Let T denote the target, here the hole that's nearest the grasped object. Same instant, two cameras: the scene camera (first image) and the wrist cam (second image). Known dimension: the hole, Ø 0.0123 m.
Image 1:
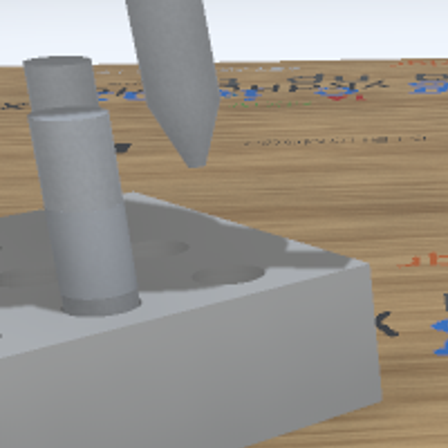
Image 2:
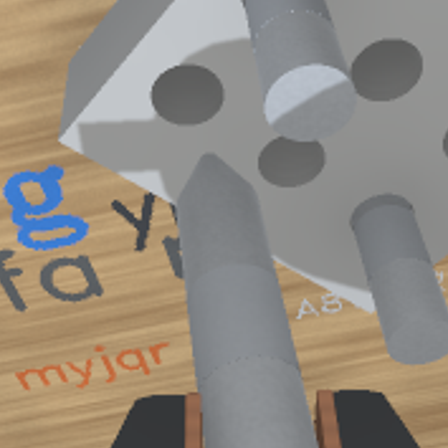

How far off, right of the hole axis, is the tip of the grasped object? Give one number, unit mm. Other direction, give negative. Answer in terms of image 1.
-2.7
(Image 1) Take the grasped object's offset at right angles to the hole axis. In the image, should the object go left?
No
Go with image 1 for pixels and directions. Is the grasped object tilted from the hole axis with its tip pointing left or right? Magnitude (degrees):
3.0° right
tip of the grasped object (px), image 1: (196,165)
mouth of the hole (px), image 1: (228,274)
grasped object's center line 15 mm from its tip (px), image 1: (178,73)
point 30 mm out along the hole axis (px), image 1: (204,97)
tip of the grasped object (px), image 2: (209,160)
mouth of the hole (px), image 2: (187,95)
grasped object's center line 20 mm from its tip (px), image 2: (225,253)
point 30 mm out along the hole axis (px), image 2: (195,214)
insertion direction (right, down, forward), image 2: [-0.06, -0.64, 0.77]
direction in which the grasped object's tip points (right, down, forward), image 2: [-0.12, -0.63, 0.76]
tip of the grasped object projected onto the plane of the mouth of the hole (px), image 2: (202,90)
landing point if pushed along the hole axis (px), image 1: (212,275)
